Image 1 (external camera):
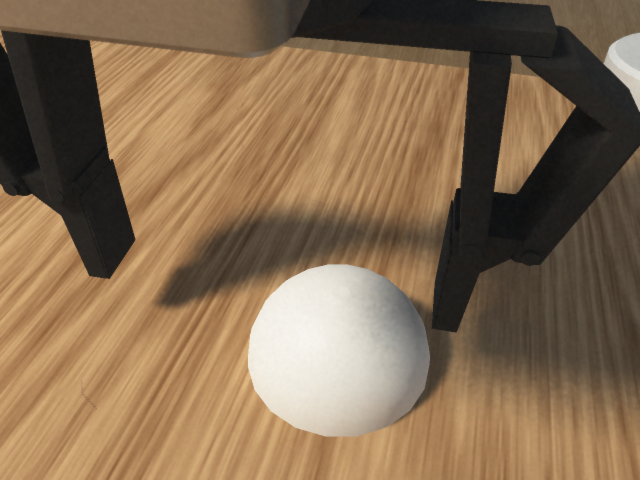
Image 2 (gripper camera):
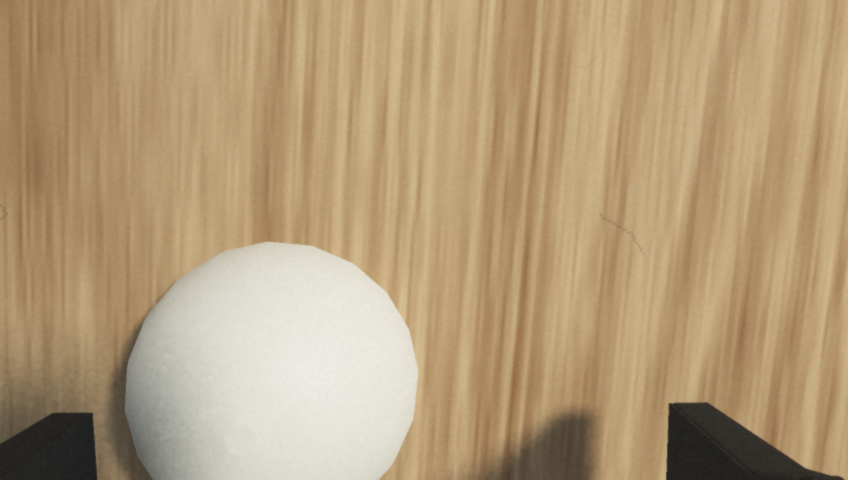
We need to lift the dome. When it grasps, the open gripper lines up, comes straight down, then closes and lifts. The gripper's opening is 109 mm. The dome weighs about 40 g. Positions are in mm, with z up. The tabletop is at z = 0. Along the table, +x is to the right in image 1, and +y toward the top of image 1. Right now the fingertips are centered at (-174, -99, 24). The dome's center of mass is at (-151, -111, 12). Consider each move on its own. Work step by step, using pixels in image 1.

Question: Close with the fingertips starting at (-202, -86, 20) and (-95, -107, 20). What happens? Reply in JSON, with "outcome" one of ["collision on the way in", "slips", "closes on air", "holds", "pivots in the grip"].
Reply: Open fingertips: (199, 262) and (507, 308)
Their height above the table: 20 mm
Way in: clear.
The fingers overlap it by 11 mm from their tips.
They meet a corner or a slope.
That's too steep for friction to hold.
Answer: {"outcome": "slips"}

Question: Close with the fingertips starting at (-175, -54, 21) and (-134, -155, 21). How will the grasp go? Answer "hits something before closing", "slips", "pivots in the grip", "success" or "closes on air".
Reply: Open fingertips: (276, 207) and (409, 438)
Their height above the table: 21 mm
Way in: clear.
The fingers overlap it by 11 mm from their tips.
They meet a corner or a slope.
That's too steep for friction to hold.
Answer: slips

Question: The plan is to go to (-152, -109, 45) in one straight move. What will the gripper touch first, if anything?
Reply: Path of the gripper's tip: (272, 280) to (339, 257)
Height above the table: 24 mm to 45 mm
Nothing is in the way.
Answer: Nothing

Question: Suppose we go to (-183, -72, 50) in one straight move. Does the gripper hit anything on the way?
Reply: Path of the gripper's tip: (272, 280) to (249, 174)
Height above the table: 24 mm to 50 mm
Nothing is in the way.
Answer: No.

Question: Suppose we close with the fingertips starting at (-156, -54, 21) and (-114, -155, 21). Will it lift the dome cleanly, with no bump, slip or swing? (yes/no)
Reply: Open fingertips: (324, 207) and (480, 437)
Their height above the table: 21 mm
Way in: clear.
The fingers overlap it by 10 mm from their tips.
They meet a corner or a slope.
That's too steep for friction to hold.
Answer: no

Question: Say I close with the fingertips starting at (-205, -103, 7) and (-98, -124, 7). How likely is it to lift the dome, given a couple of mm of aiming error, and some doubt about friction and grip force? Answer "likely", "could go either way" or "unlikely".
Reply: Open fingertips: (187, 323) and (502, 374)
Their height above the table: 7 mm
Way in: clear.
The fingers overlap it by 25 mm from their tips.
Width at the pads: 61 mm
Once gripped, the pads press on it about 15° from head-on.
Weight: about 40 g
Center of mass: (339, 332), 3 mm horizontally from the middle of where it's gripped
The pads can hold that.
Answer: likely
